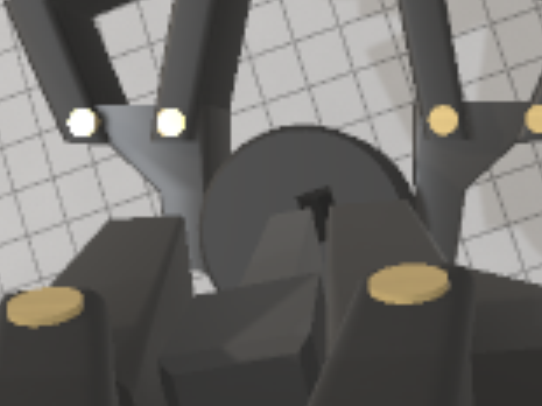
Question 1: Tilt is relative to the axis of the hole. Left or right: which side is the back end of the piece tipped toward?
Right

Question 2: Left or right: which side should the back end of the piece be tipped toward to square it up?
Left

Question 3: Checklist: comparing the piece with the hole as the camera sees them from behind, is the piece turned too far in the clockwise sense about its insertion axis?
Yes

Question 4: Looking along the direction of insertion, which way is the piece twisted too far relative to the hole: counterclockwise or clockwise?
clockwise

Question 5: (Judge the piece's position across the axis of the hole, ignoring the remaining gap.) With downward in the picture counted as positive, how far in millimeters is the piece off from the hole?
+2 mm

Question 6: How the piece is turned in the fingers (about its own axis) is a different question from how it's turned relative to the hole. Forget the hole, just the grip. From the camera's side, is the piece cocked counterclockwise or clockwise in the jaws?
counterclockwise

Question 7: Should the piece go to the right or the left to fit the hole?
It should go to the left.

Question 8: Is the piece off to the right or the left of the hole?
It's off to the right.

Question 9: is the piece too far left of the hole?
no

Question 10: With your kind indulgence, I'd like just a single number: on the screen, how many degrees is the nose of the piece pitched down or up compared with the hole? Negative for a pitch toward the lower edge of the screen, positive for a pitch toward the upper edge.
+8°

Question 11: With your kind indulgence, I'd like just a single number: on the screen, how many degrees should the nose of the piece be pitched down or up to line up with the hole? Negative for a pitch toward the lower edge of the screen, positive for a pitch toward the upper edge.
-8°

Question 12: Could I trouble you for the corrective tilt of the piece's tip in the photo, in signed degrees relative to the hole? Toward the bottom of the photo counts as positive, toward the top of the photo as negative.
+8°
